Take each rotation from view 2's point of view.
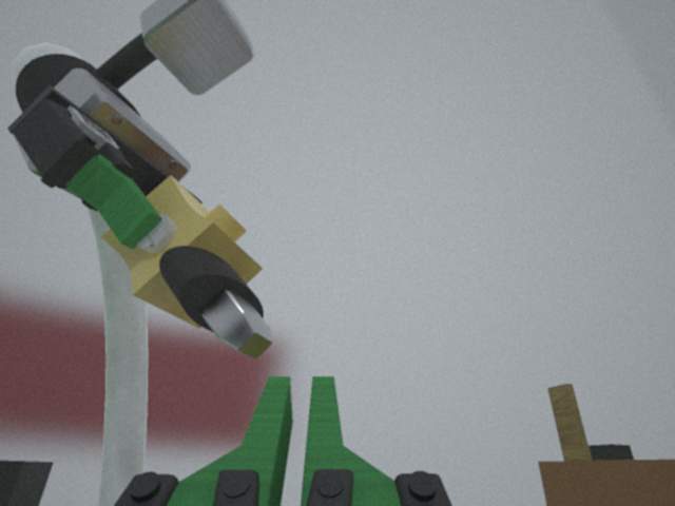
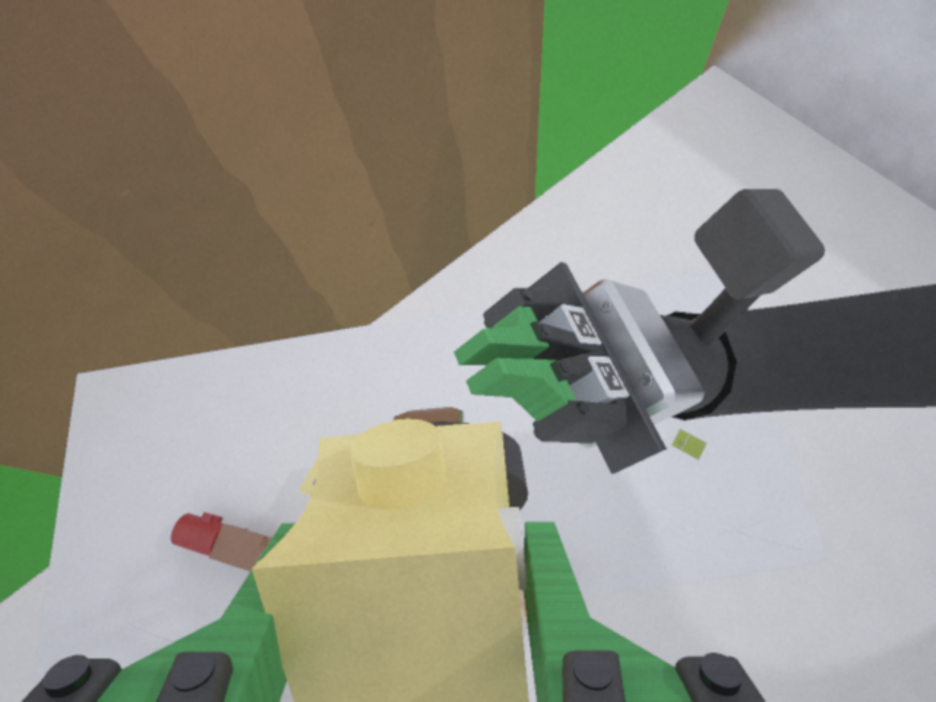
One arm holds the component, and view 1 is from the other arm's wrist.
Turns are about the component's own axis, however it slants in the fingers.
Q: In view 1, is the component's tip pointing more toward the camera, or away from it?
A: toward
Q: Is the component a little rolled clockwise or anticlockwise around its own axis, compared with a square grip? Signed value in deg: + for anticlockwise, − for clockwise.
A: +5.5
